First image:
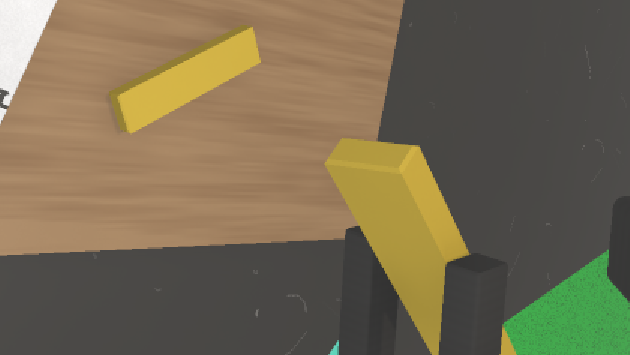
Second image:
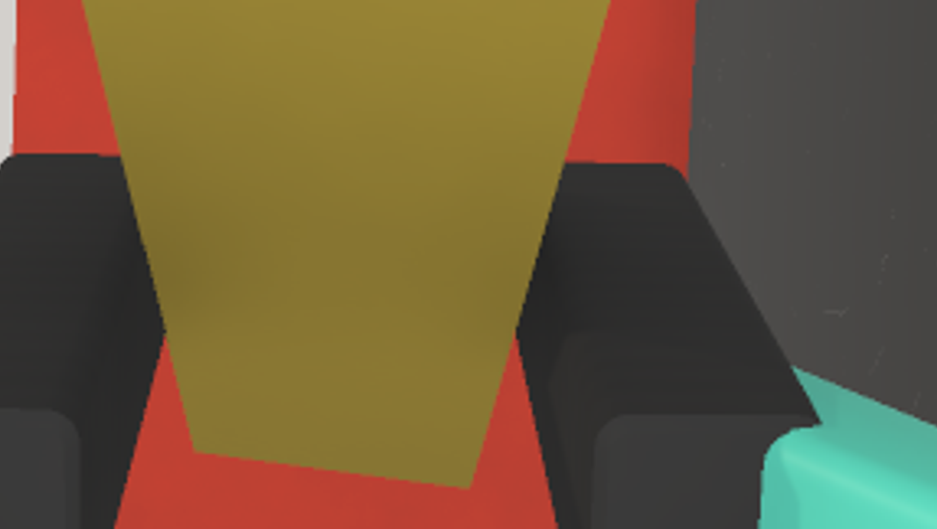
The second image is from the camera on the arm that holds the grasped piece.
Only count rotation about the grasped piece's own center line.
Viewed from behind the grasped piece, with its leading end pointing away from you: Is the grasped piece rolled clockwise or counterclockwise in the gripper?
clockwise
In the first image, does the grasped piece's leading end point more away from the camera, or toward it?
toward
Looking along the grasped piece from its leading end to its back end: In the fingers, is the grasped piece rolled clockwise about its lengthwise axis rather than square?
no
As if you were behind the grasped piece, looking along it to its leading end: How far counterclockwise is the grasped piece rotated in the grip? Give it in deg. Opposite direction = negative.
-7.3
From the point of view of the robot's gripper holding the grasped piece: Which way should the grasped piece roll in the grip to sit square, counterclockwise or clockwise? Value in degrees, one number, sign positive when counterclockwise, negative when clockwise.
7.3
